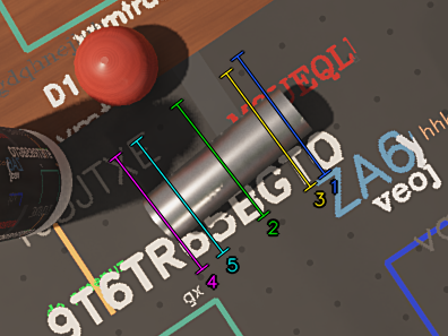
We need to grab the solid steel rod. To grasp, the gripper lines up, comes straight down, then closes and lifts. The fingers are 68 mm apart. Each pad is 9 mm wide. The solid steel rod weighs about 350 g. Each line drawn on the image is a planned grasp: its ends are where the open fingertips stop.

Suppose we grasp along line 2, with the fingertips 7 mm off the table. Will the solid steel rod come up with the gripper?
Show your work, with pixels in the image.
Open fingertips: (176, 104) and (263, 215)
Way in: clear.
The fingers overlap it by 19 mm from their tips.
Width at the pads: 26 mm
Once gripped, the pads press on it head-on.
Weight: about 350 g
Center of mass: (228, 163), 3 mm horizontally from the middle of where it's gripped
The pads can hold that.
Answer: Yes
